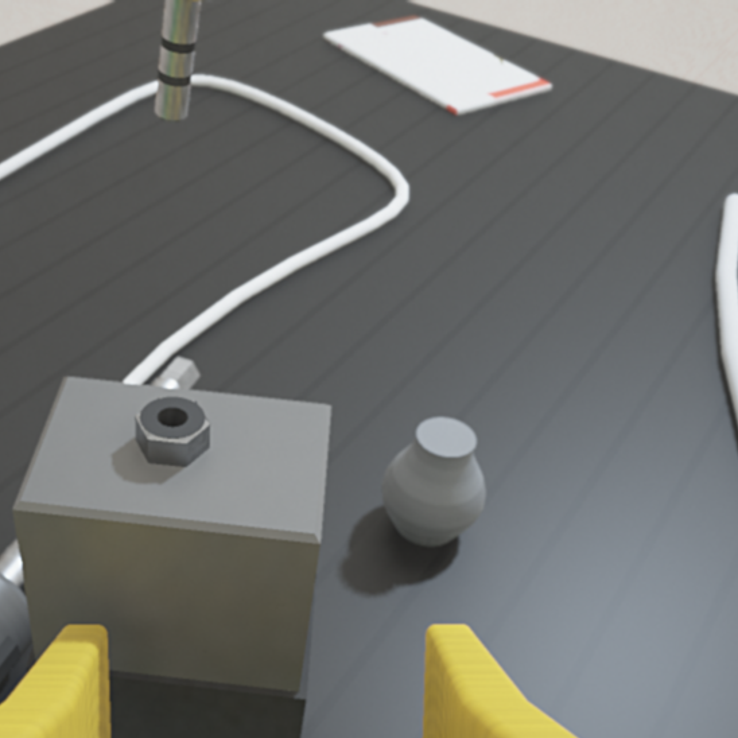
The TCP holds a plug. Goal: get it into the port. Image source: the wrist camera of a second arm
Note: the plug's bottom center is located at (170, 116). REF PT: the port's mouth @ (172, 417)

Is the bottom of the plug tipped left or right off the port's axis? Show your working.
Bottom at (170, 116)
10 mm back along its center line: (180, 23)
If it were straight, that would be at (170, 21)
The difference has a component of 10.4 px right
At about 9.89 px/mm, that's 10.4 / 9.89 = 1.1 mm
Its back end leans asin(1.1 / 10) = 6° that way, so its bottom points left
Answer: left

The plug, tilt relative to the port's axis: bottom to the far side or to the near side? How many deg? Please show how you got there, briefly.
If it were straight, the plug would be seen about 66° from end-on
It's seen about 64° from end-on
Its back end leans 66 - 64 = 2° to the near side, so its bottom points to the far side
Answer: far side, 2°

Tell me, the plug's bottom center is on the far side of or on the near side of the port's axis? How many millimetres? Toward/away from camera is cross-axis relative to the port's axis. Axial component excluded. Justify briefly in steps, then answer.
Bottom at (170, 116), port at (172, 417)
Gap along the axis ≈ 41.3 mm
Pushed straight in, it lands at (171, 411)
Its miss has a component of 6.0 px to the far side
Scale that way ≈ 4.73 px/mm
Offset = 6.0 / 4.73 = 1.3 mm
Answer: far side, 1.3 mm

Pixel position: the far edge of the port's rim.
(172, 407)

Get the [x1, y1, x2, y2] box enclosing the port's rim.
[156, 407, 188, 427]

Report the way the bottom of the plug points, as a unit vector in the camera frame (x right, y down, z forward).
[-0.17, 0.70, 0.70]
